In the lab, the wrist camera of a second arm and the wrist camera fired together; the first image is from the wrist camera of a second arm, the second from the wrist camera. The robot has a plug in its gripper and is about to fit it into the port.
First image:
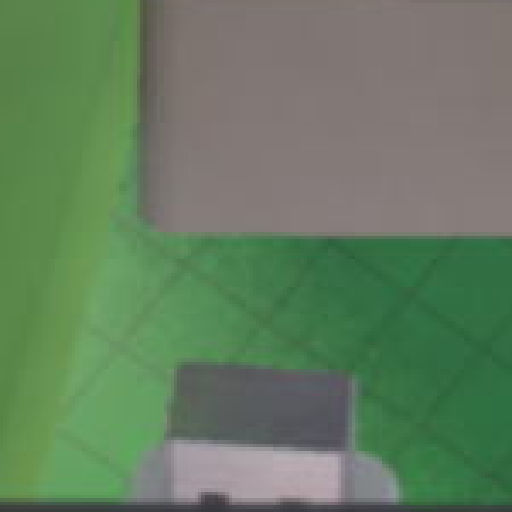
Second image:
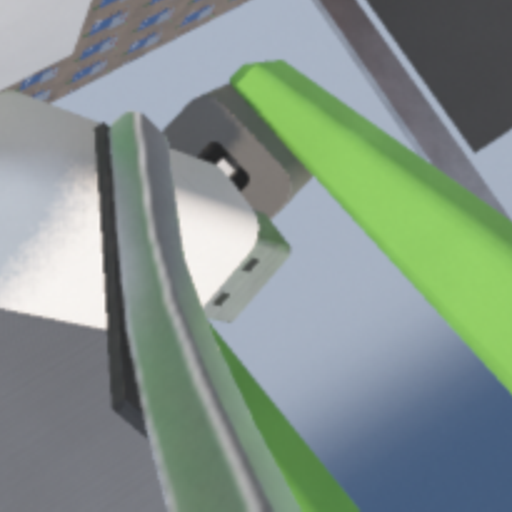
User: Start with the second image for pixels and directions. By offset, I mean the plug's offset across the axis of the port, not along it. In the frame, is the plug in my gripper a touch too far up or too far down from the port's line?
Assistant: down
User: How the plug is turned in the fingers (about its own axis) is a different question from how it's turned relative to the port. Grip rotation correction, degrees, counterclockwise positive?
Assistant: -13°
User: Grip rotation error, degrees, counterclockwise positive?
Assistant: +13°
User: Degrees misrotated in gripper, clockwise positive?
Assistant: -13°
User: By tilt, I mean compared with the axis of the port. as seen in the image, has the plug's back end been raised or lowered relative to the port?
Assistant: it's been raised.
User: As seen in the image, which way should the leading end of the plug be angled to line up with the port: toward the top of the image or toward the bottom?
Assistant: top
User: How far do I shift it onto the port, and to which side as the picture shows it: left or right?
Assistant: 8.7 mm to the left
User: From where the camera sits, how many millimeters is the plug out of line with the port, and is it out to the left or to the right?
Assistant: 8.7 mm, to the right
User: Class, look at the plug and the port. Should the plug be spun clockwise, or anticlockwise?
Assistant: clockwise
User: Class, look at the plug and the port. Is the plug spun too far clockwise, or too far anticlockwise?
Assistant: anticlockwise
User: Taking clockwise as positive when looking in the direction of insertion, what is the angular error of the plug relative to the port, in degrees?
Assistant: -4°
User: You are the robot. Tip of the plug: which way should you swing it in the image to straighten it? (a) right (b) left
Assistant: b
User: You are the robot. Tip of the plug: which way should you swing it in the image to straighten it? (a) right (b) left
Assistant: b
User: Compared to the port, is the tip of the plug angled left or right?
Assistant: Right.
